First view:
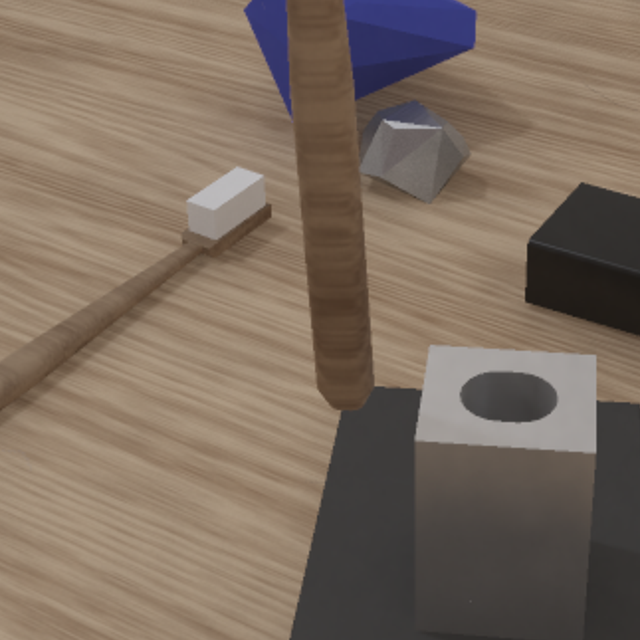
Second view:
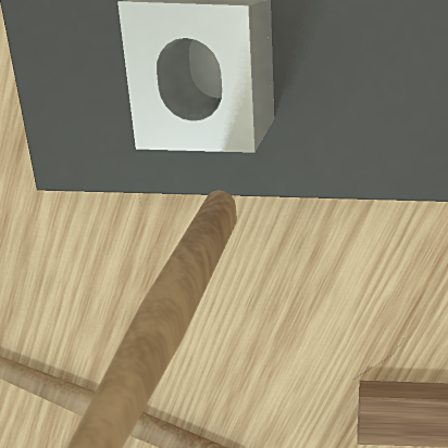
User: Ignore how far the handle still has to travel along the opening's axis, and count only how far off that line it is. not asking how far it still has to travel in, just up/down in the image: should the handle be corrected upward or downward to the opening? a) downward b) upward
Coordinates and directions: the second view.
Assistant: b

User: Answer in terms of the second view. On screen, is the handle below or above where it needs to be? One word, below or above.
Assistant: below

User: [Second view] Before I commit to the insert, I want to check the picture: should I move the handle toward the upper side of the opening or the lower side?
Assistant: Move it toward the upper side in the picture.

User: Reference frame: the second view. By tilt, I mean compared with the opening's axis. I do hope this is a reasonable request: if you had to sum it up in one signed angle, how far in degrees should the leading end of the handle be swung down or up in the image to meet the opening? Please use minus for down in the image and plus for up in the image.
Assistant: -3°

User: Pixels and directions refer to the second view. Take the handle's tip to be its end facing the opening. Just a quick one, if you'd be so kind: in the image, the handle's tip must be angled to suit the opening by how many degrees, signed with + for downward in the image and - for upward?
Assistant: +3°

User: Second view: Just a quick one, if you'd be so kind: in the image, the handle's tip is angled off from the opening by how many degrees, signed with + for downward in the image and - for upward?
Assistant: -3°

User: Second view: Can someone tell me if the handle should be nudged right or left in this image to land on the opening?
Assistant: It should be nudged left.

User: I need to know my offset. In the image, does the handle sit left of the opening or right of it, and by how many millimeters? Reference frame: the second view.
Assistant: Right of it, 5 mm
